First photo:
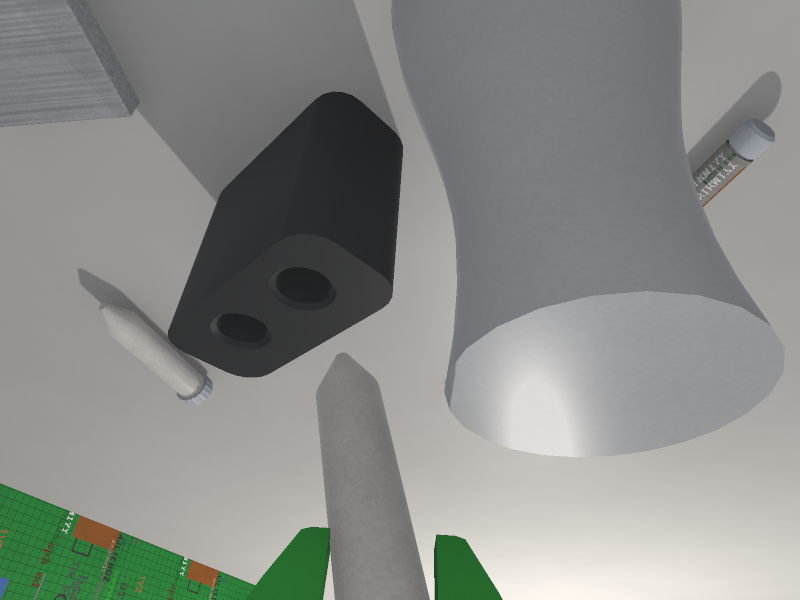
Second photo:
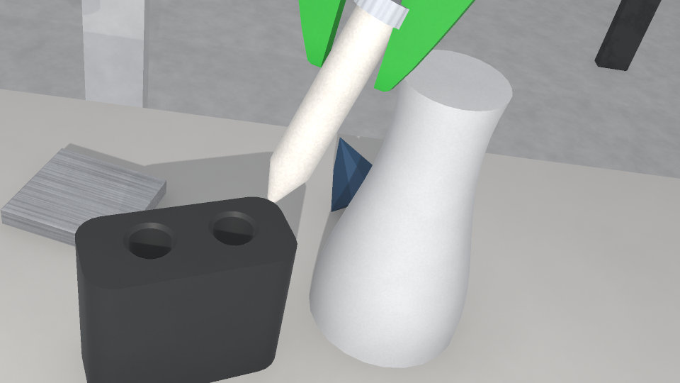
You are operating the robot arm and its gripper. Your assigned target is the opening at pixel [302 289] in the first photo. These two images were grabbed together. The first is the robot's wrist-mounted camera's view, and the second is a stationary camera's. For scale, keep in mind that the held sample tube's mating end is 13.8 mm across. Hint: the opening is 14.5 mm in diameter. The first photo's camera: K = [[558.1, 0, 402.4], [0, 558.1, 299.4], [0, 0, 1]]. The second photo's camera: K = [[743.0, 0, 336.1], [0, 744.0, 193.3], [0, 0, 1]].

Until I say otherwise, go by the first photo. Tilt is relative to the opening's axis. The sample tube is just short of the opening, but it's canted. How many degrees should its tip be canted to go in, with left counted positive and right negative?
-9°
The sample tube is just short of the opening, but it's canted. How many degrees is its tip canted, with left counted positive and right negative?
+9°
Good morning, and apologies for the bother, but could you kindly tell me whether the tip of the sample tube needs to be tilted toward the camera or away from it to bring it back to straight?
Toward
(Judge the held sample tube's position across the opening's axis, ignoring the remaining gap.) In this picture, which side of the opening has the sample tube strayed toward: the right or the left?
It has strayed toward the right.
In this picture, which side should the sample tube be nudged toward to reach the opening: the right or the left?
It should be nudged toward the left.
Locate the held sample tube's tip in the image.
(342, 358)
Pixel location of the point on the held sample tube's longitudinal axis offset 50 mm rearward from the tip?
(374, 553)
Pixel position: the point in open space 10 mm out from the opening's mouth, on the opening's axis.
(296, 321)
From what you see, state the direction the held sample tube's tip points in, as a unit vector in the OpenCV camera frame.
[-0.19, -0.53, 0.82]
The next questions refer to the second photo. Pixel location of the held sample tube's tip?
(272, 199)
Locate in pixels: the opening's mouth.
(233, 227)
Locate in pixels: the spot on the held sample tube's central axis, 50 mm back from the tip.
(348, 66)
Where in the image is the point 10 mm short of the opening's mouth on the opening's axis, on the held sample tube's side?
(236, 205)
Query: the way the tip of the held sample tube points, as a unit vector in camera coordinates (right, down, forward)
[-0.49, 0.79, 0.38]
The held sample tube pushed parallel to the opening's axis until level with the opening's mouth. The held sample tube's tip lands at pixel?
(264, 242)
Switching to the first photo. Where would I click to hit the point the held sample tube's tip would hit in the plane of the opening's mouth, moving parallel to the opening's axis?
(351, 294)
